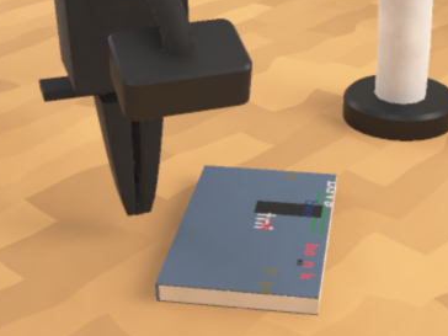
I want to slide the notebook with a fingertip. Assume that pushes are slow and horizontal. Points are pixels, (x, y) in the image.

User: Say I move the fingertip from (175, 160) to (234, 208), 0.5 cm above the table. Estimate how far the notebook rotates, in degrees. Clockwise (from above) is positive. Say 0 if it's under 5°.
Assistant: 20
